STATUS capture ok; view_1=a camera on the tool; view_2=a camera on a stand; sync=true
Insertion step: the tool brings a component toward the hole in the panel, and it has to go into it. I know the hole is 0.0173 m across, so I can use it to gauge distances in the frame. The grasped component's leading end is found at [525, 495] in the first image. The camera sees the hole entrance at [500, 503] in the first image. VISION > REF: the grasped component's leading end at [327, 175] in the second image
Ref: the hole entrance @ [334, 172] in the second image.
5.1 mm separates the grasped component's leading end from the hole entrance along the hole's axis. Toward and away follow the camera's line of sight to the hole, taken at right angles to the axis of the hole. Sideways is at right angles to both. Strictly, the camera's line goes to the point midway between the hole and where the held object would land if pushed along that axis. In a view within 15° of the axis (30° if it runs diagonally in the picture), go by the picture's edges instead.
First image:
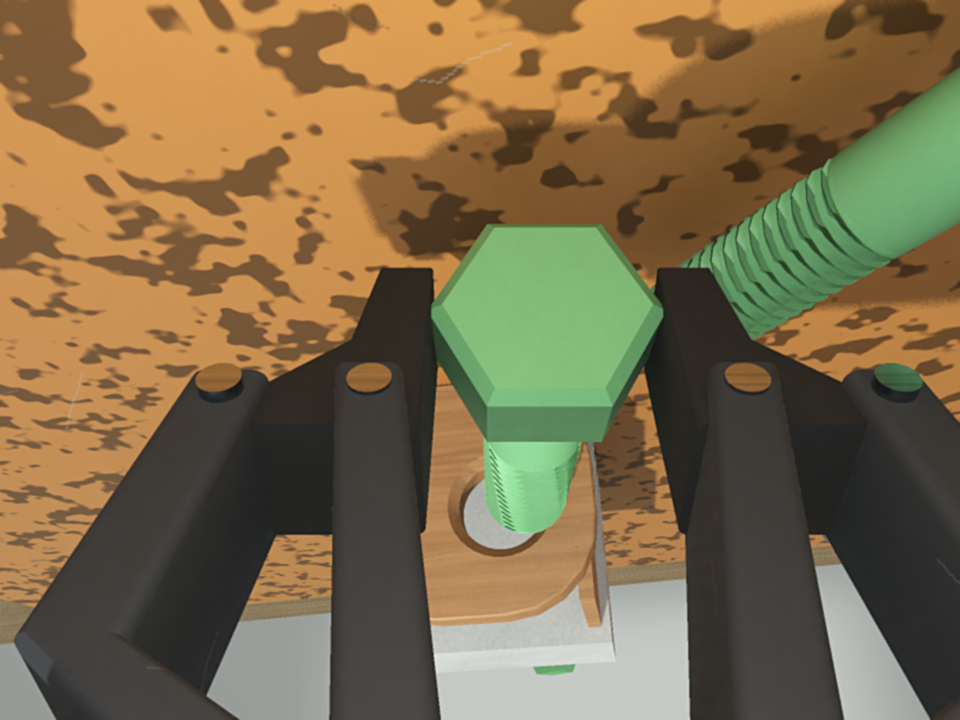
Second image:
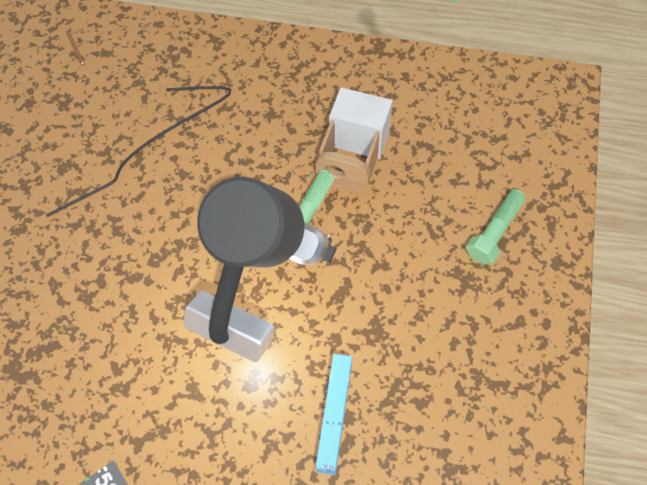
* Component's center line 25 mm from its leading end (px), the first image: [530, 450]
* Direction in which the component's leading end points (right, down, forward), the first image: [0.00, 0.44, 0.90]
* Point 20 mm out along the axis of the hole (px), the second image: [328, 190]
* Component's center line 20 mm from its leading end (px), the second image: [317, 192]
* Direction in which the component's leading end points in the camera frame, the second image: [0.45, -0.81, 0.39]
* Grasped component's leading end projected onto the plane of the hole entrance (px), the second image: [328, 170]
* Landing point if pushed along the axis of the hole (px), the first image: [528, 502]

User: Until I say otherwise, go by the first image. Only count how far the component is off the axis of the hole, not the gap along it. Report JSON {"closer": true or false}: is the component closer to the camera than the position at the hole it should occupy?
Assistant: {"closer": true}

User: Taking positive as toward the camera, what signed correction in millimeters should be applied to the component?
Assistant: -2 mm

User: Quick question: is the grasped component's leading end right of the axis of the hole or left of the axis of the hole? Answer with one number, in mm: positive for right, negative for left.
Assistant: +5

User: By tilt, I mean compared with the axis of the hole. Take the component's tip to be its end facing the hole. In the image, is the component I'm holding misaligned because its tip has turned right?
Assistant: No

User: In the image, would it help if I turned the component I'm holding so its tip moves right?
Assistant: Yes

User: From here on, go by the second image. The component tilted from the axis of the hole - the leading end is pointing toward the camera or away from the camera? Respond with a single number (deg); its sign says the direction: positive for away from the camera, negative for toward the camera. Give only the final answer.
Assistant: -2

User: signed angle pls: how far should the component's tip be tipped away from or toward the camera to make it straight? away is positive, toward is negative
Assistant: +2°
